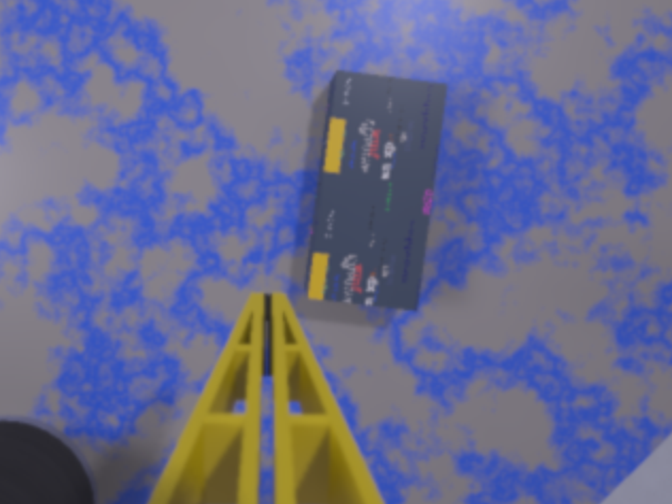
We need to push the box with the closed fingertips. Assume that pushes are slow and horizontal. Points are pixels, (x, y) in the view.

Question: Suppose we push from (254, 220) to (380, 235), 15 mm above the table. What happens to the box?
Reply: It slides, and turns counterclockwise by about 30° (seen from above).
